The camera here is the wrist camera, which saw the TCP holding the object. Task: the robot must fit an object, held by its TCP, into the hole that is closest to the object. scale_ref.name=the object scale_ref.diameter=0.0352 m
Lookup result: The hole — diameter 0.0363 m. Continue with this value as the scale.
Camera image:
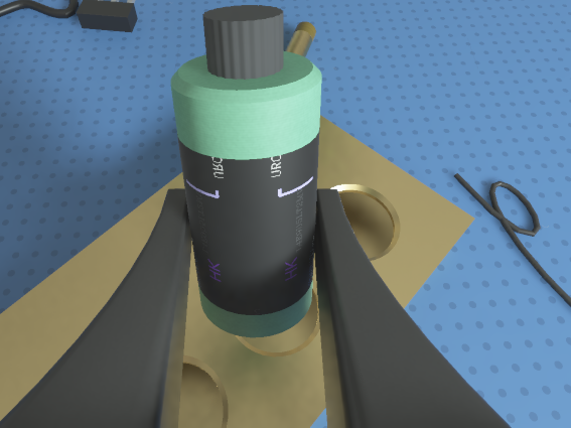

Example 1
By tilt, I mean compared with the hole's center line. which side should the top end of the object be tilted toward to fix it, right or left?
right

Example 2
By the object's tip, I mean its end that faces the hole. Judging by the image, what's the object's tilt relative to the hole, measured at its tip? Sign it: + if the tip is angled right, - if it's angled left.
5°

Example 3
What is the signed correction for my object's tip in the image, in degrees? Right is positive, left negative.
-5°

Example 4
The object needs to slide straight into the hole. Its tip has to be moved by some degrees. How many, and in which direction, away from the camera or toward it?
25 degrees, away from the camera.

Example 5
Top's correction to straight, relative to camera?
25° toward the camera.

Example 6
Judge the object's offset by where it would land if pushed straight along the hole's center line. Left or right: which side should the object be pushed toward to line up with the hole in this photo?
right

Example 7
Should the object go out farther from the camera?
Yes

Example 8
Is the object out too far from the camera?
No
